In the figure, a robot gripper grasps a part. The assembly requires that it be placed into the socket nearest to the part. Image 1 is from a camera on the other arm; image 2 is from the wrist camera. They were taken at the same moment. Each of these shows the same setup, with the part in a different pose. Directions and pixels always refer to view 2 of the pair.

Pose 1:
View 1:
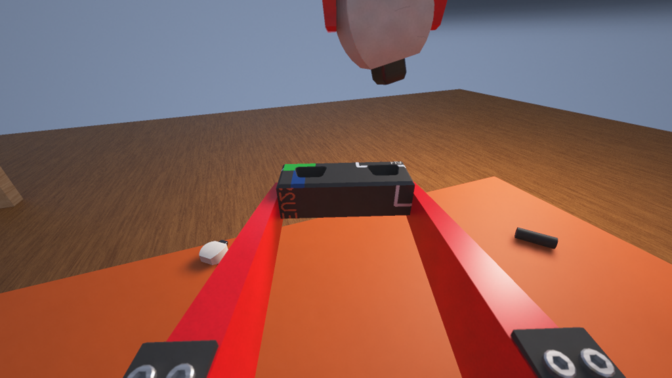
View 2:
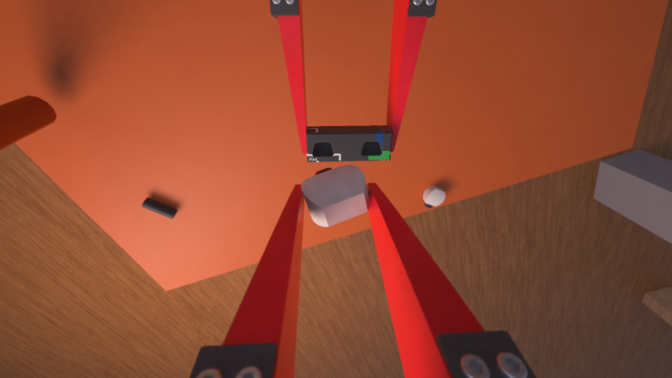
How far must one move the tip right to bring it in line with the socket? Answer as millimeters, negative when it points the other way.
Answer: +0.1
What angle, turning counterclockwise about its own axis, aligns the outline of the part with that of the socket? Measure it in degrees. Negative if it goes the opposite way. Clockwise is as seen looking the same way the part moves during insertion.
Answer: -13.8
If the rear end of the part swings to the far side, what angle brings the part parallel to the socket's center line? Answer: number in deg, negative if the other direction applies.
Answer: -1.6
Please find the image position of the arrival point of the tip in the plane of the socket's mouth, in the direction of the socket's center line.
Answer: [322, 151]
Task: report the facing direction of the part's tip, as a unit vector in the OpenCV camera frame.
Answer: [-0.30, -0.45, 0.84]

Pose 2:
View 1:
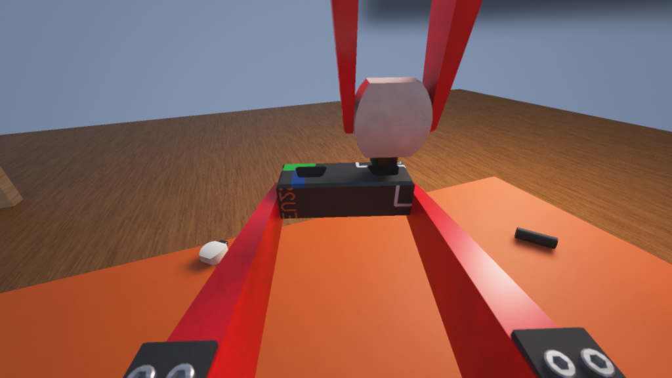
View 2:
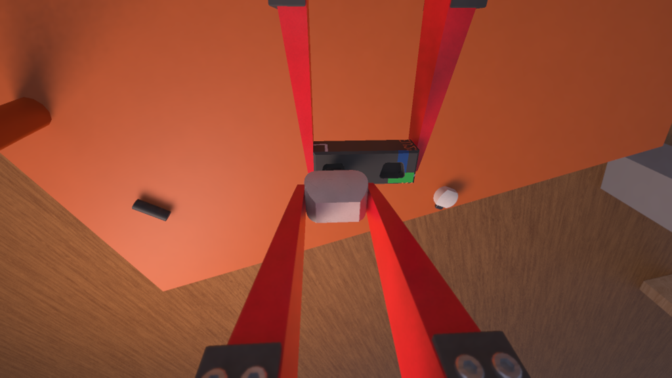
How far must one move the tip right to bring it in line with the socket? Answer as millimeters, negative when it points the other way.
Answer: 0.0
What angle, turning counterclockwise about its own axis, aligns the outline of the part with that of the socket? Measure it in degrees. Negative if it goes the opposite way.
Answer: 0.0
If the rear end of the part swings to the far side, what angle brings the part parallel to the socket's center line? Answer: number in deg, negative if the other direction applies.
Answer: 0.0
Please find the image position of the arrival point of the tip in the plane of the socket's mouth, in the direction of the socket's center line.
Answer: [333, 171]
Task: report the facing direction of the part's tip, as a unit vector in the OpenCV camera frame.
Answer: [-0.05, -0.51, 0.86]

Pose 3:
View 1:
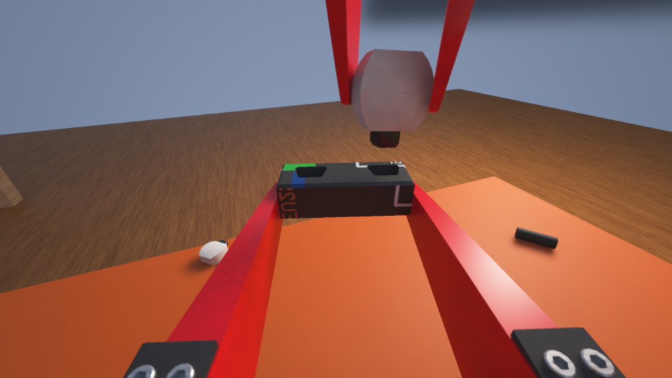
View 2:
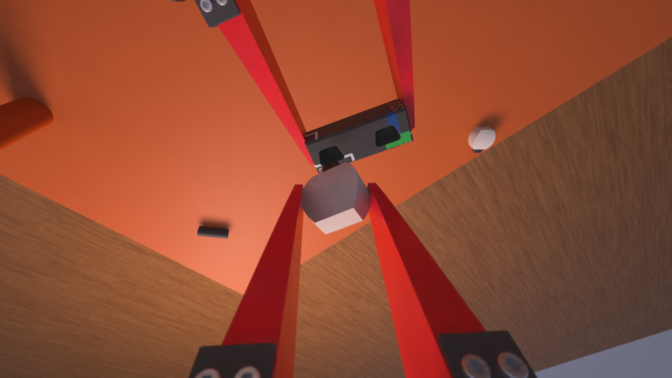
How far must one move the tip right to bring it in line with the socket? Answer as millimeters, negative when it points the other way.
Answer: -0.5
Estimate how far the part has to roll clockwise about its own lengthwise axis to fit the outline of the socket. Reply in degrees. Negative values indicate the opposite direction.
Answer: +8.3
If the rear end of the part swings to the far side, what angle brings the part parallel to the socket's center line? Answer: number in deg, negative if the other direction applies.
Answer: -11.9
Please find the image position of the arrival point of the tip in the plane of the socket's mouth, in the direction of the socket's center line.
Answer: [331, 157]
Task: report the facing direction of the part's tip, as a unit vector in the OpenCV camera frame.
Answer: [-0.09, -0.71, 0.70]
